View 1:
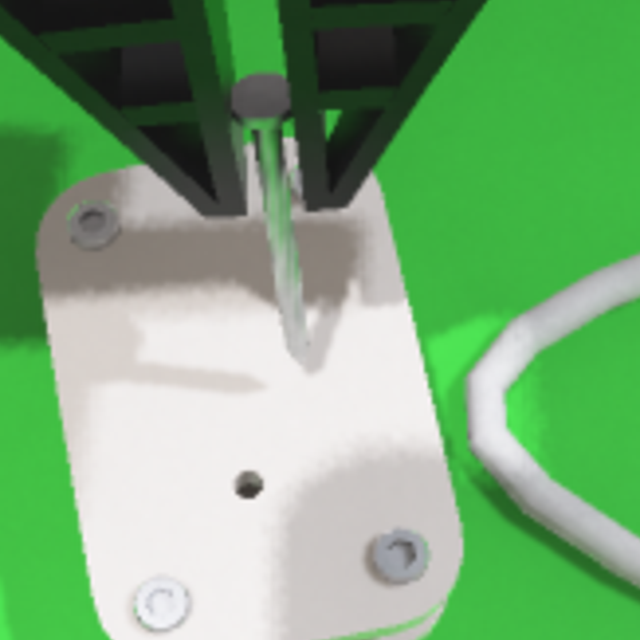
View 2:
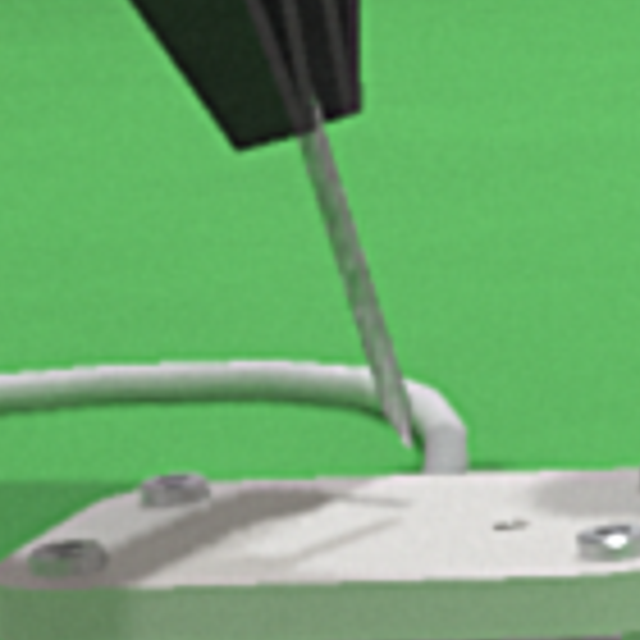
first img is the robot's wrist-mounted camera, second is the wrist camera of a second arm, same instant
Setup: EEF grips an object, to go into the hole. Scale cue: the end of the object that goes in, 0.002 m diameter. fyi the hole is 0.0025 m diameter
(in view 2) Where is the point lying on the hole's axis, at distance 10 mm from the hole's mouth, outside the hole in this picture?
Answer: (498, 374)
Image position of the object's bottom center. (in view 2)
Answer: (409, 446)
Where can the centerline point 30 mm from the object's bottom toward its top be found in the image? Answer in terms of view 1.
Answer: (265, 120)
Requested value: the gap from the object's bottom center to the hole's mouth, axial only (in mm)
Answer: 4 mm
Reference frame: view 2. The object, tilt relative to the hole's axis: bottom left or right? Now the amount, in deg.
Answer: Right, 12 deg
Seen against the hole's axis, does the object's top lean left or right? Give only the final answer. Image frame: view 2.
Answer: Left
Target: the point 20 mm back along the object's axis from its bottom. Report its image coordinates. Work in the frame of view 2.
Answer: (319, 160)
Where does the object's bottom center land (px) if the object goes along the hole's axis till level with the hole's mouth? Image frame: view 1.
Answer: (300, 382)
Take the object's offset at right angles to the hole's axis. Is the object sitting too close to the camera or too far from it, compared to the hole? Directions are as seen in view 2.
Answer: Too far
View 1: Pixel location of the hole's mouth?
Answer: (248, 484)
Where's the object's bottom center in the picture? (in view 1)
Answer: (299, 364)
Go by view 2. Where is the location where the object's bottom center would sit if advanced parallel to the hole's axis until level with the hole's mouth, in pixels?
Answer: (415, 507)
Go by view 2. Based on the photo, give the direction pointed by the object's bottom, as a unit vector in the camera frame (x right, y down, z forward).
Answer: [0.26, 0.94, 0.22]
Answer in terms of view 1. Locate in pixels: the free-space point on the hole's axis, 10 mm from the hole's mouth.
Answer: (242, 446)
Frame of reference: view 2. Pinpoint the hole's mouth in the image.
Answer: (510, 524)
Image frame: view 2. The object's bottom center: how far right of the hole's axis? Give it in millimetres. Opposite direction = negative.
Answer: -6
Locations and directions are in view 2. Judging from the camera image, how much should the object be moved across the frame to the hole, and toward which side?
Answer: 6 mm toward the right
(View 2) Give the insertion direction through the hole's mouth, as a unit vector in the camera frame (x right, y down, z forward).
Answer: [0.05, 0.98, 0.21]
